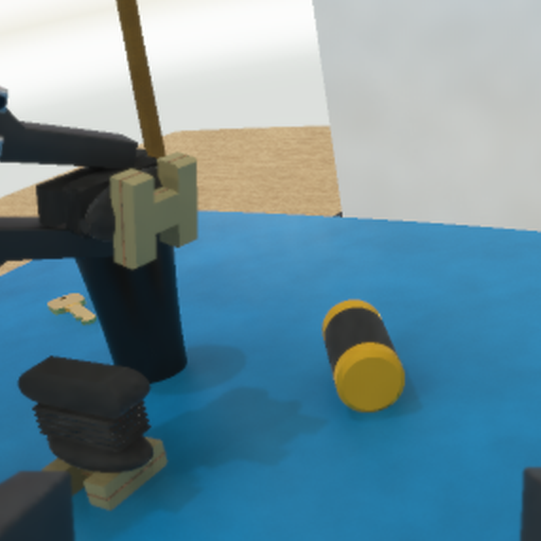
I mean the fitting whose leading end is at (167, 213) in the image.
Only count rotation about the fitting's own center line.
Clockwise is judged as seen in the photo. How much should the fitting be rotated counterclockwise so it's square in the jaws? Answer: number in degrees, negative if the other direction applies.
-16
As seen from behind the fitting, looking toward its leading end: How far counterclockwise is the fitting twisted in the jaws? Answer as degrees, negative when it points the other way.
-16
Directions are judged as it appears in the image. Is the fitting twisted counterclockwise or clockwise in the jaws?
Counterclockwise
